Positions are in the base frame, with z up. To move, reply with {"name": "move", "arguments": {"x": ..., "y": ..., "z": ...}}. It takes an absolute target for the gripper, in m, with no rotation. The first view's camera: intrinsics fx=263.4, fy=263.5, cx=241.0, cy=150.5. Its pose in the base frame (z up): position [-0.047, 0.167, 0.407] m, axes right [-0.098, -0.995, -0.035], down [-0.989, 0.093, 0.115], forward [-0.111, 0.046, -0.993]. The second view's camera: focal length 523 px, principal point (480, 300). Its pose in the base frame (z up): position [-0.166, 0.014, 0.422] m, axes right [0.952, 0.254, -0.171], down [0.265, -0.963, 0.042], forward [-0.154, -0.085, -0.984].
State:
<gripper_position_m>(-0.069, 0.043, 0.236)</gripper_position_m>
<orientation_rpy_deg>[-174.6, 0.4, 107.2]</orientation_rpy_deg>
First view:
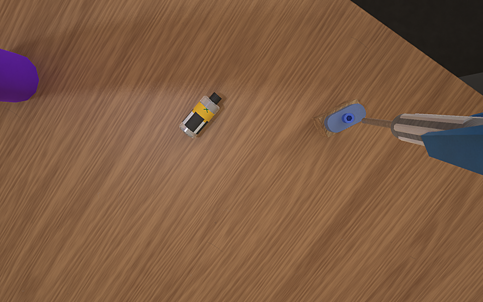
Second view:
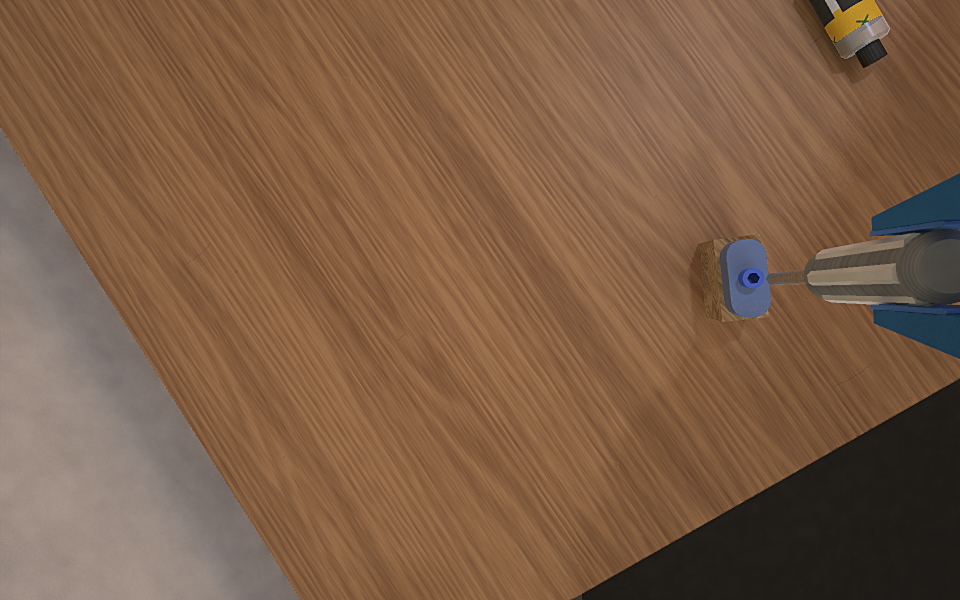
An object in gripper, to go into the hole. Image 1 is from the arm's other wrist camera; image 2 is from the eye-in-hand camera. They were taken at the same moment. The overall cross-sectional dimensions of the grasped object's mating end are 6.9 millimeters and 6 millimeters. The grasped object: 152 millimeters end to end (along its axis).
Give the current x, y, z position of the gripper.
(-0.069, 0.043, 0.236)

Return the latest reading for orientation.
[-174.6, 0.4, 107.2]

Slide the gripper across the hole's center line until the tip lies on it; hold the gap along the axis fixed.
{"name": "move", "arguments": {"x": -0.066, "y": 0.044, "z": 0.236}}
